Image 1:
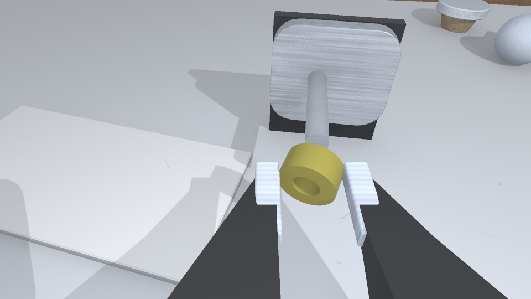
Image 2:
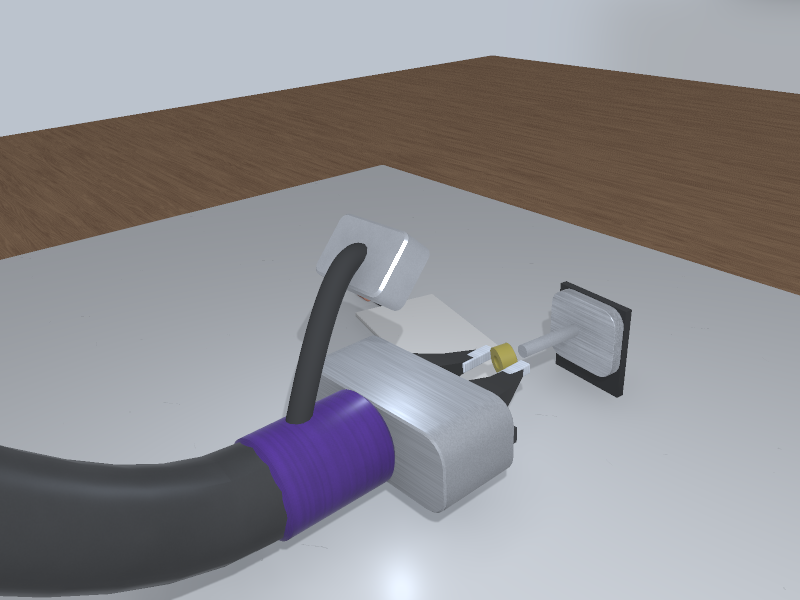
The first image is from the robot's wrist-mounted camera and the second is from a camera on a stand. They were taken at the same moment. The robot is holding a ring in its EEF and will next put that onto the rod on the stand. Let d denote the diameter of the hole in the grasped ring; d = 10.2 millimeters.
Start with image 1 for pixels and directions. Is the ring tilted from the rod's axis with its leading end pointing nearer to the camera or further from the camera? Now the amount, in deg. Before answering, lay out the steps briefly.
Leading end at [315, 163]
10 mm back along its center line: [306, 184]
If it were straight, that would be at [315, 183]
The difference has a component of 2.3 px further from the camera
At about 1.99 px/mm, that's 2.3 / 1.99 = 1.2 mm
Its rear end leans asin(1.2 / 10) = 7° that way, so its leading end points nearer to the camera
So: Nearer, 7°
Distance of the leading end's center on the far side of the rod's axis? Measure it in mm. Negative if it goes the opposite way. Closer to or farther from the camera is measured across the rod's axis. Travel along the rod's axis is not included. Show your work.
Image 1: leading end at [315, 163], rod at [316, 143]
Image 2: leading end at [511, 357], rod at [522, 351]
Let g be the gap along the axis, d the offset away from image 1's camera, and s the offset to the right in image 1
s ≈ -0.5 mm
In image 1 it looks 7.3 mm out along the axis: 0.64 g + 0.77 d = 7.3
In image 2 it looks 1.0 mm across the axis (down is positive): 0.85 d + 0.52 s = 1.0
Solving: g = 9.6 mm, d = 1.5 mm
So: 1.5
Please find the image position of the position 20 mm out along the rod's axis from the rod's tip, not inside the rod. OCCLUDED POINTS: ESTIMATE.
[316, 181]
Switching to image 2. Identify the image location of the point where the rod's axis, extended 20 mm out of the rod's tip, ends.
[500, 360]
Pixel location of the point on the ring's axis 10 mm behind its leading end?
[498, 362]
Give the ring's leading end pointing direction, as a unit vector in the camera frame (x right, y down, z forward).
[0.93, -0.30, 0.20]
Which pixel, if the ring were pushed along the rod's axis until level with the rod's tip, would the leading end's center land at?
[522, 353]
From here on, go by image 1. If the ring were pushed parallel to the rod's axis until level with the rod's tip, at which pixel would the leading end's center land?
[315, 146]
